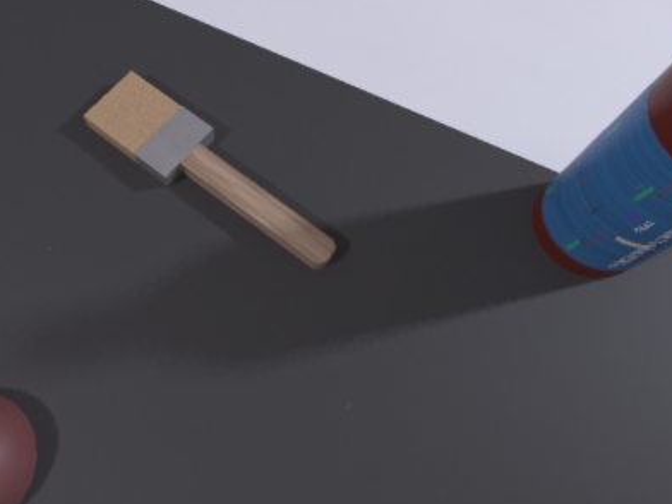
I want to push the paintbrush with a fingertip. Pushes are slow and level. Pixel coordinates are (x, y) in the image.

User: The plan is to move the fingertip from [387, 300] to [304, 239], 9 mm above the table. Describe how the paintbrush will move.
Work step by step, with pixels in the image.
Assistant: In the image, it goes mostly left.
The center of mass is at [191, 158].
The push's line passes through the center of mass.
Pushing left, through the center of mass, slides it with almost no turn.
Answer: It slides along with almost no turn.
